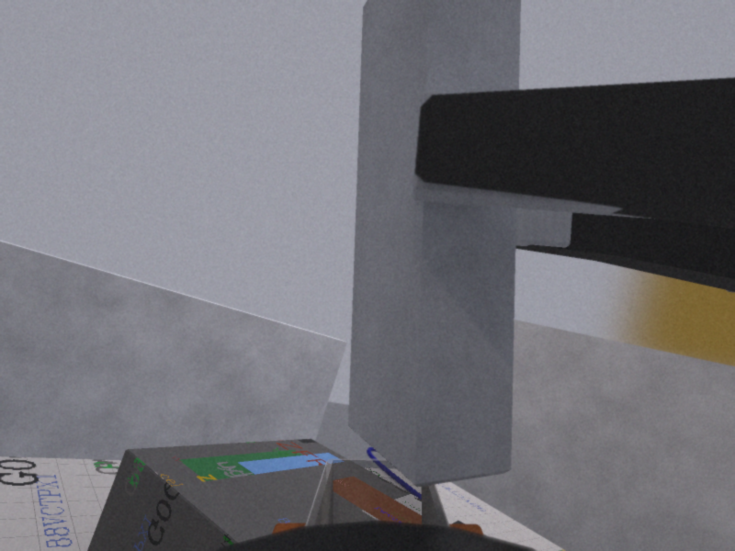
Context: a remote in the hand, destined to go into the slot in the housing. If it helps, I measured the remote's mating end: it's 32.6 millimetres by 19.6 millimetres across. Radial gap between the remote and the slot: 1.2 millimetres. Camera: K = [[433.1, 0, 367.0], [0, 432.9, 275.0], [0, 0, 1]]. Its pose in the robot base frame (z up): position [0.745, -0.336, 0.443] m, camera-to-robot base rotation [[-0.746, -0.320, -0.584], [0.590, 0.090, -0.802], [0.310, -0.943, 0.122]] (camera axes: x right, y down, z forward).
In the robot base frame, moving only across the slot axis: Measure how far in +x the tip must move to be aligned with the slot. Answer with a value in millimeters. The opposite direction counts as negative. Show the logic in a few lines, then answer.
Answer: Move right ≈ -8.8 mm, along [-0.70, 0.64, 0.31]
Move away from the camera ≈ 1.9 mm, along [-0.66, -0.75, 0.07]
x: -8.8 × -0.7 + 1.9 × -0.66 = 4.9 mm
Answer: 4.9
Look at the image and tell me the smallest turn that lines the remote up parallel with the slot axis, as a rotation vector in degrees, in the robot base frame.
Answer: [3, 0, -1]
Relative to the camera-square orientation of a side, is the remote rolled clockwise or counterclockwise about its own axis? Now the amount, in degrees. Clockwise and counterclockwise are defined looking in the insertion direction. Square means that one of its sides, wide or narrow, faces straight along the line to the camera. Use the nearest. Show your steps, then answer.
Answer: Across its tip, its midline runs from [380, 454] to [455, 445]
Square to the camera, that would run from [376, 446] to [462, 452]
So it's rolled about 30° counterclockwise
Answer: counterclockwise, 30°
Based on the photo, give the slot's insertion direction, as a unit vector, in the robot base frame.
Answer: [-0.27, 0.16, -0.95]
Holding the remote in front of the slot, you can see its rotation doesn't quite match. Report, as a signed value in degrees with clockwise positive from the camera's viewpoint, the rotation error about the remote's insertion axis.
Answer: -23 degrees
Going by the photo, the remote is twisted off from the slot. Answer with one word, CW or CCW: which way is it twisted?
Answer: CCW
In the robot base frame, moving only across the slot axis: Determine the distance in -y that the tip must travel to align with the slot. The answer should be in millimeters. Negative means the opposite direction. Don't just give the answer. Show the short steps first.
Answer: Move right ≈ -8.8 mm, along [-0.70, 0.64, 0.31]
Move away from the camera ≈ 1.9 mm, along [-0.66, -0.75, 0.07]
y: -8.8 × 0.64 + 1.9 × -0.75 = -7.1 mm
Answer: 7.1
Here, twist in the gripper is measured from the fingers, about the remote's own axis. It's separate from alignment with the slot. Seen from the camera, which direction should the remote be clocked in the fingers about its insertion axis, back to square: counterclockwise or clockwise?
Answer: clockwise
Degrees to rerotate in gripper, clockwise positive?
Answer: +26°
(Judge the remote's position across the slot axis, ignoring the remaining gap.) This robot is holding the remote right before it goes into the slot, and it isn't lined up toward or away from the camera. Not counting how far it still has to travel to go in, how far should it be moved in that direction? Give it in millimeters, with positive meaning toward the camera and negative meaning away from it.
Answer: -1.9 mm
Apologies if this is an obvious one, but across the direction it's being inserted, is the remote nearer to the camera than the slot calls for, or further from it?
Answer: nearer
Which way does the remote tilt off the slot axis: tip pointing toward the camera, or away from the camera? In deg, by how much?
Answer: away, 2°
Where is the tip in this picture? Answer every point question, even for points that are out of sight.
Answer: [419, 449]
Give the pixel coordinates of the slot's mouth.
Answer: [377, 488]
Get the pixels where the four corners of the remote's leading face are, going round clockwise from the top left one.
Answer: [353, 430], [420, 424], [502, 473], [417, 487]
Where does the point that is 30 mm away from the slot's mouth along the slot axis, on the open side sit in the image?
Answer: [376, 345]
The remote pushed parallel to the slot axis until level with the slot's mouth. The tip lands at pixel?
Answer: [419, 493]
